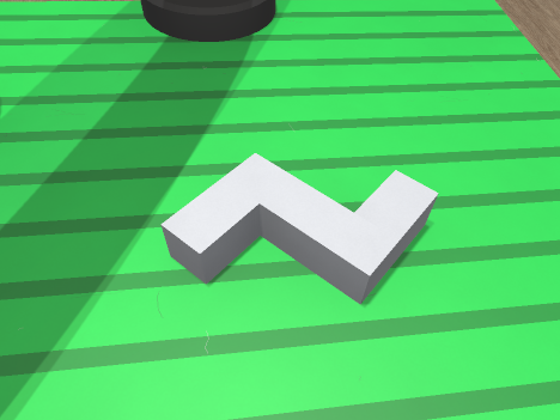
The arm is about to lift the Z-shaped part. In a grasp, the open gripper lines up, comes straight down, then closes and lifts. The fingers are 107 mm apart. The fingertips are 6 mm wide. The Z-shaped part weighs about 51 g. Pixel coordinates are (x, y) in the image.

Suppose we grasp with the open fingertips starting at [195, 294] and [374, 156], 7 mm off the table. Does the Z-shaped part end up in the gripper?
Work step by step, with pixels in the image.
Way in: clear.
The fingers overlap it by 14 mm from their tips.
Width at the pads: 20 mm
Once gripped, the pads press on it head-on.
Weight: about 51 g
Center of mass: [305, 224], 7 mm horizontally from the middle of where it's gripped
The pads can hold that.
Answer: Yes.
